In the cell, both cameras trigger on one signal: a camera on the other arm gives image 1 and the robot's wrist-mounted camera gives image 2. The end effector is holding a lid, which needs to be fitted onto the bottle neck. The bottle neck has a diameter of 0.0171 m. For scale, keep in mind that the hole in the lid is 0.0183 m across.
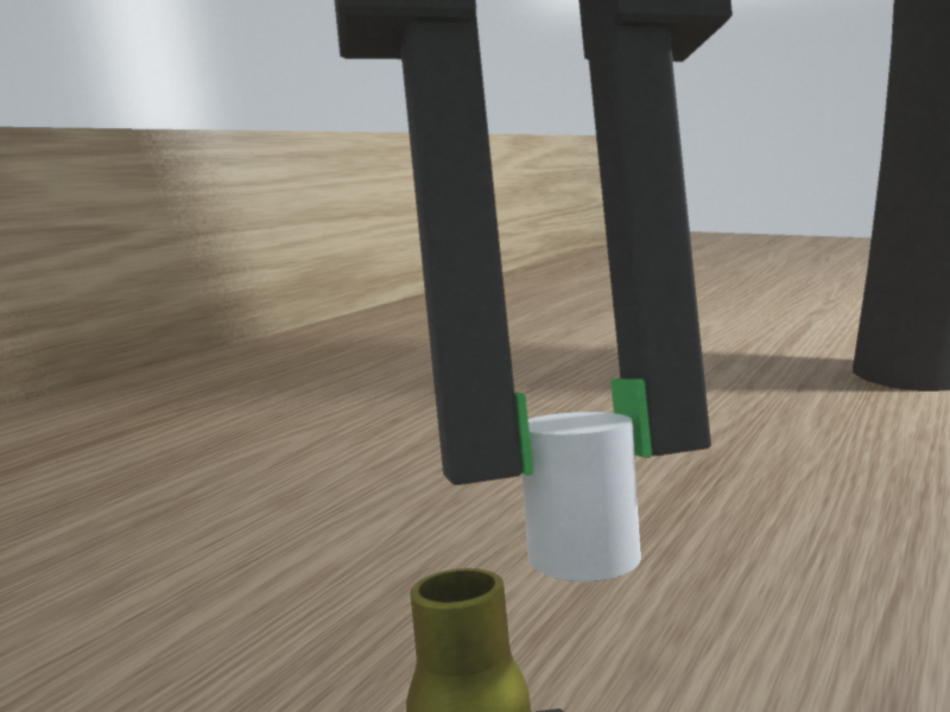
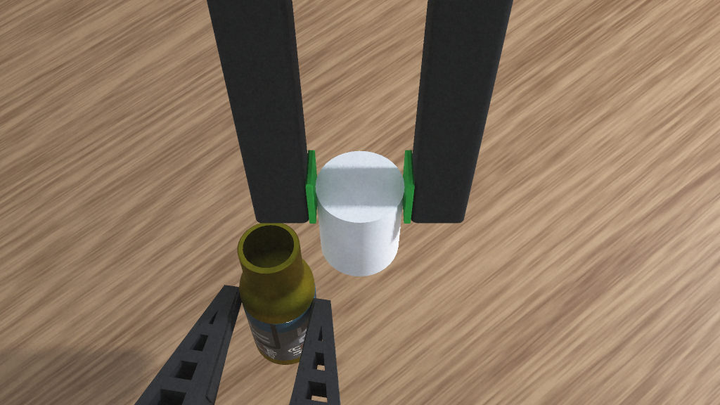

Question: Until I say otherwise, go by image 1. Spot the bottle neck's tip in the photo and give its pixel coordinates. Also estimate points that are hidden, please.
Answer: x=456, y=585

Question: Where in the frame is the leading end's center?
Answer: x=583, y=557

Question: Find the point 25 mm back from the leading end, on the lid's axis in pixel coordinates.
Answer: x=574, y=428

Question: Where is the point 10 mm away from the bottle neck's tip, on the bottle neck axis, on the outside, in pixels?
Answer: x=451, y=530

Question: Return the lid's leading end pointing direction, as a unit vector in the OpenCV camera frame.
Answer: [0.08, 0.99, 0.07]

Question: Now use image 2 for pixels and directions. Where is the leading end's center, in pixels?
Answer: x=359, y=242

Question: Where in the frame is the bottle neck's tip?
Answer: x=268, y=246

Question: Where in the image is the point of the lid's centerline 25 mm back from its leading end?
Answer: x=360, y=188

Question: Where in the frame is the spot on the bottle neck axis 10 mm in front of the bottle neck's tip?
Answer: x=263, y=224

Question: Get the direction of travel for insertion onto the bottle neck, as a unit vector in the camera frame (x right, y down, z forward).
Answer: [0.00, 0.61, 0.79]

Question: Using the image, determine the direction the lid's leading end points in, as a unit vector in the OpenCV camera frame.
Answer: [0.00, 0.57, 0.82]

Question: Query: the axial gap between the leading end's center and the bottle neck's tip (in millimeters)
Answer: 1 mm

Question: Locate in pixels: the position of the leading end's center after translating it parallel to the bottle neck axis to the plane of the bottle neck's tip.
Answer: x=359, y=243

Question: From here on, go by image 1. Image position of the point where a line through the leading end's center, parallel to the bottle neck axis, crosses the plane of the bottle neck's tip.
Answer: x=583, y=560

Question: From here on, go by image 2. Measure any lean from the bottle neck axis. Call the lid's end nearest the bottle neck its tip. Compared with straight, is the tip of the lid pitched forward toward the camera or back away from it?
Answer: The tip is pitched back away from the camera.

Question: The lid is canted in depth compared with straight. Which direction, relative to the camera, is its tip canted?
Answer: Away from the camera

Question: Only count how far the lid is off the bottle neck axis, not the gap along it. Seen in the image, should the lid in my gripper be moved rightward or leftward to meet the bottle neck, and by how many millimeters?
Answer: Leftward, 25 mm

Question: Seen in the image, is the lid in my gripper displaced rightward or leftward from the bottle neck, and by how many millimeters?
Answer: Rightward, 25 mm
